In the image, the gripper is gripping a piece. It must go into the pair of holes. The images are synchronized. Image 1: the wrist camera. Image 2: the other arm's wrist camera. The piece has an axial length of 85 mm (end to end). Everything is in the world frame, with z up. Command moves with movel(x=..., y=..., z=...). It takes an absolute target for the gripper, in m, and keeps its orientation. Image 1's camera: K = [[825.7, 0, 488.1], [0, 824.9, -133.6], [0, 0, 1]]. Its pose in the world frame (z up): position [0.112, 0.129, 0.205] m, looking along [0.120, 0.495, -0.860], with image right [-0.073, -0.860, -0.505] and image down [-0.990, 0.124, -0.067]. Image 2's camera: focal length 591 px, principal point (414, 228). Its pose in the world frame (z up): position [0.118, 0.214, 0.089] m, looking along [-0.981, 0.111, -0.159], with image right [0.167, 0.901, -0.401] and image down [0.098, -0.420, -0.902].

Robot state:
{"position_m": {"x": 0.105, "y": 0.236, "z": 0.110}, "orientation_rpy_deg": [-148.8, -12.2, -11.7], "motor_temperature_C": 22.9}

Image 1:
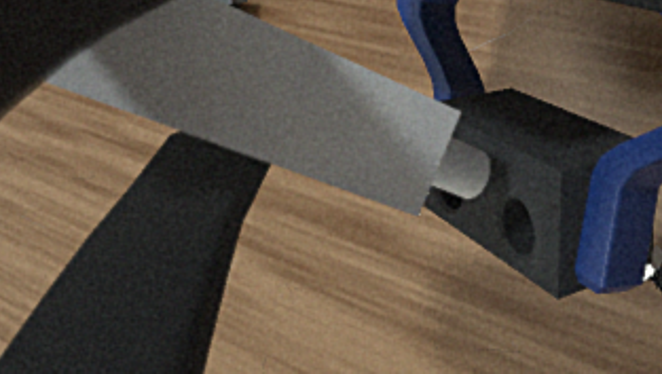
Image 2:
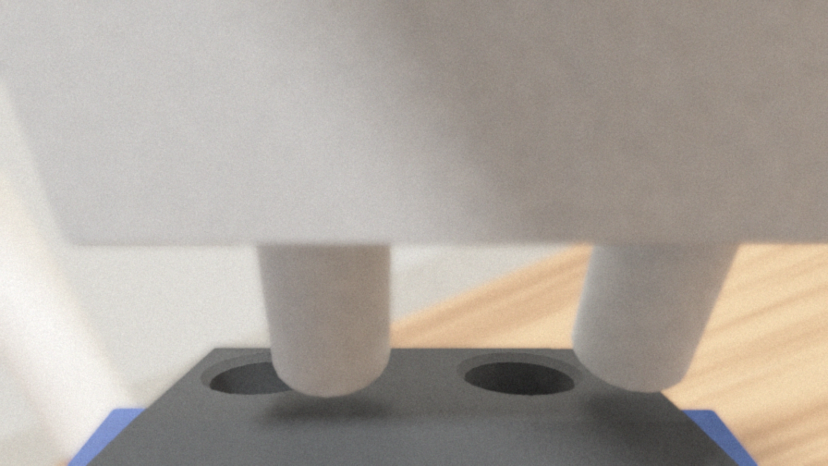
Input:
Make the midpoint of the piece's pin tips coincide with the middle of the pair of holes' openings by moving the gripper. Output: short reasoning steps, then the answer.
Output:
Now at {"x": 0.105, "y": 0.236, "z": 0.110}
Move by {"x": -0.008, "y": -0.007, "z": -0.001}
x: 0.105 - 0.008 = 0.097
y: 0.236 - 0.007 = 0.229
z: 0.110 - 0.001 = 0.109
So: movel(x=0.097, y=0.229, z=0.109)

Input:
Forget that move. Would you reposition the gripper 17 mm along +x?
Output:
movel(x=0.122, y=0.236, z=0.110)

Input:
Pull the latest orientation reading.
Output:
[-148.8, -12.2, -11.7]
